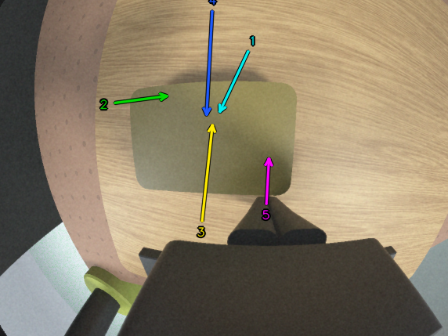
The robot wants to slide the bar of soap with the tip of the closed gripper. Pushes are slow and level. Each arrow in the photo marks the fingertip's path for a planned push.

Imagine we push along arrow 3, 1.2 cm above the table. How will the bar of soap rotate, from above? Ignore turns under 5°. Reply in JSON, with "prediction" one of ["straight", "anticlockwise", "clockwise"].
{"prediction": "straight"}
